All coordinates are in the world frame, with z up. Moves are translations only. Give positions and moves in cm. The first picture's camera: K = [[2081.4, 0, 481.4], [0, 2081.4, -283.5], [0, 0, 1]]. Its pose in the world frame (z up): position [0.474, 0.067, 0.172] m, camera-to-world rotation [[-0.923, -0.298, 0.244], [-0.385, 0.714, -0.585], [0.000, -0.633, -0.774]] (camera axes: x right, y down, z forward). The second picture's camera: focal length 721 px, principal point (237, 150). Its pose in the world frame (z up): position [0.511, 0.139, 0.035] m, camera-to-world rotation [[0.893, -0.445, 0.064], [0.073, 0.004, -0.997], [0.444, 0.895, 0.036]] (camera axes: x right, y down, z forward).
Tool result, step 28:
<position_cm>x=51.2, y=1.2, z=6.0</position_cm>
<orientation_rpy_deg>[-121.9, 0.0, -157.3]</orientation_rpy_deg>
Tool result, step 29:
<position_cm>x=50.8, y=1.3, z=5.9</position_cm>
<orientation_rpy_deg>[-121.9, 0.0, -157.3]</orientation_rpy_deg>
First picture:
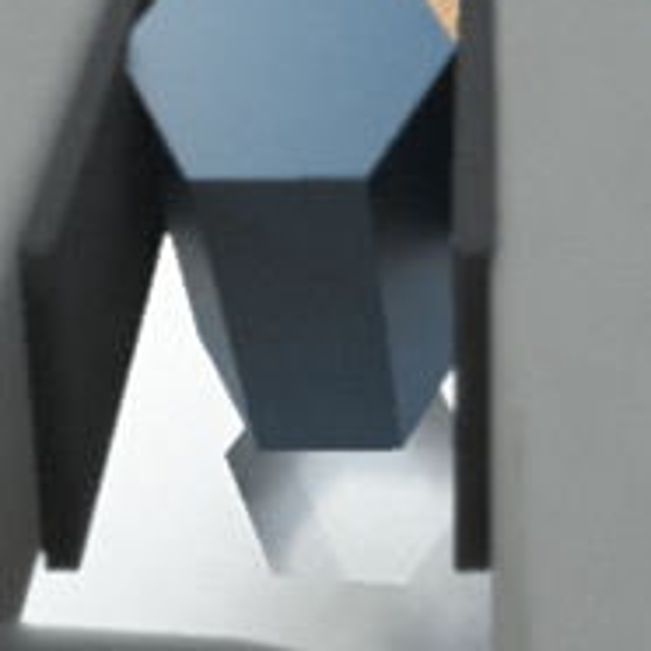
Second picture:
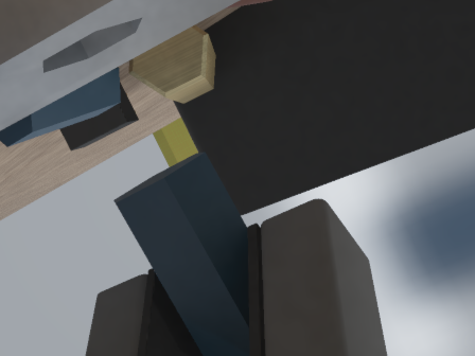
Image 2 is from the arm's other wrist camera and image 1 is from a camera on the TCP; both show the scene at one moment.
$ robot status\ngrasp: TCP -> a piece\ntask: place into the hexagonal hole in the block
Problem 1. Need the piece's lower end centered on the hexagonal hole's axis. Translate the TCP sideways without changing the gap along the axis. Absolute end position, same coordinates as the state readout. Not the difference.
x=50.8, y=1.3, z=5.9
